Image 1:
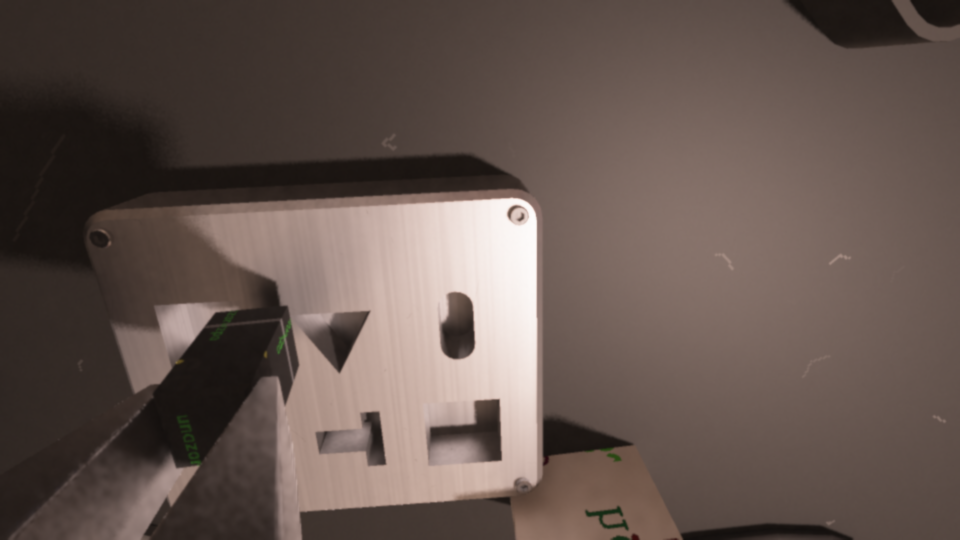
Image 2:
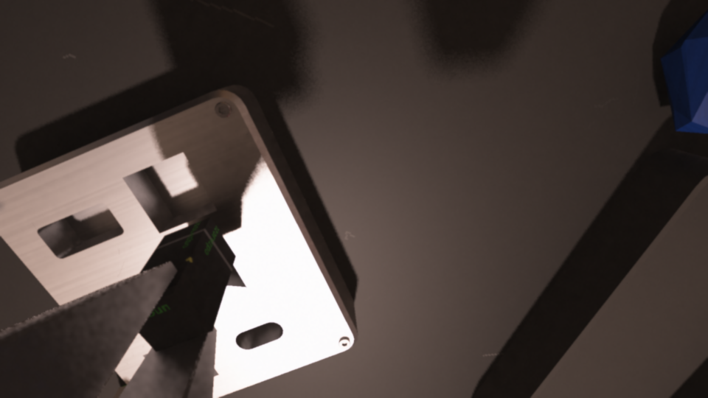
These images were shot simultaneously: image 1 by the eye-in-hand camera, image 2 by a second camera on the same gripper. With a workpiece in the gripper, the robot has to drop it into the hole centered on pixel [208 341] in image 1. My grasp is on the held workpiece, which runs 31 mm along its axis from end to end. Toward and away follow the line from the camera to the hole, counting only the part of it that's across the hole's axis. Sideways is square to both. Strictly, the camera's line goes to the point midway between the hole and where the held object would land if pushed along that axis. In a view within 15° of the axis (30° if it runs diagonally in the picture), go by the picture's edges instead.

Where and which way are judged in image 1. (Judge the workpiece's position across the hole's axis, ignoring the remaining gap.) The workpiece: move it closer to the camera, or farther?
Farther
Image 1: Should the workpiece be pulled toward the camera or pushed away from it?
pushed
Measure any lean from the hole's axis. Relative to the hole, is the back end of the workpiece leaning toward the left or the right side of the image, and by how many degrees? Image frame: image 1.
Toward the right side, 4 degrees
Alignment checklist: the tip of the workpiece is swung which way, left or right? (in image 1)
left
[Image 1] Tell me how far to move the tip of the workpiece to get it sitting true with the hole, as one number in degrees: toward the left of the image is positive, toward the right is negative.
-4°
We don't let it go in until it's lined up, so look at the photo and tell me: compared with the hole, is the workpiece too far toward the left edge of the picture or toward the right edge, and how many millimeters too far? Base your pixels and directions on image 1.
Toward the right edge, 7.9 mm
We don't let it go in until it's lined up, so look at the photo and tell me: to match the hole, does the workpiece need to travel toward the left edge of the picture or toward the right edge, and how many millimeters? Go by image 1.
Toward the left edge, 7.9 mm
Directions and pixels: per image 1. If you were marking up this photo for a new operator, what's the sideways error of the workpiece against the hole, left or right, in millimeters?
Right, 7.9 mm
